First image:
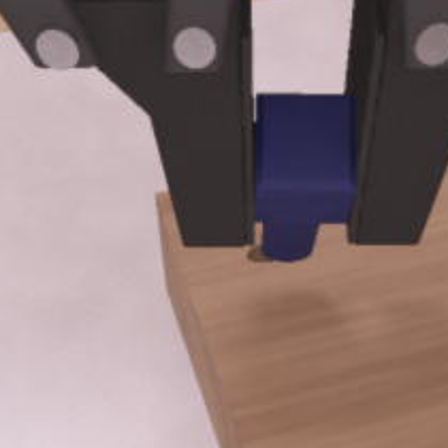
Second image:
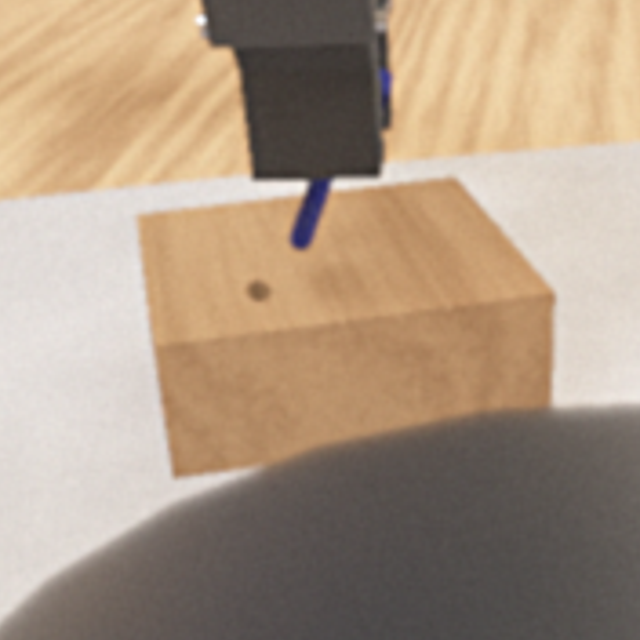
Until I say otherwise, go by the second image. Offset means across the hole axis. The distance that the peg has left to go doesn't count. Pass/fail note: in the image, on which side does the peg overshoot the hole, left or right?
Right
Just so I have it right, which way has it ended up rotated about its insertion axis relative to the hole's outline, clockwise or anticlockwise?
Clockwise
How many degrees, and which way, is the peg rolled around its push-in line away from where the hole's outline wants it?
17° clockwise.
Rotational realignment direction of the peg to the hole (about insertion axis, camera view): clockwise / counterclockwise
counterclockwise
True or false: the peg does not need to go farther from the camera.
True
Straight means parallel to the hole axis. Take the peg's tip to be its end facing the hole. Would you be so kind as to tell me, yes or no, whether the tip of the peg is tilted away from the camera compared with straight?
Yes
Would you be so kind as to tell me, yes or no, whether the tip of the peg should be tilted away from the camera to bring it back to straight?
No
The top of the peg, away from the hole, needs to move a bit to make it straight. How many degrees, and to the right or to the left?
21° to the left
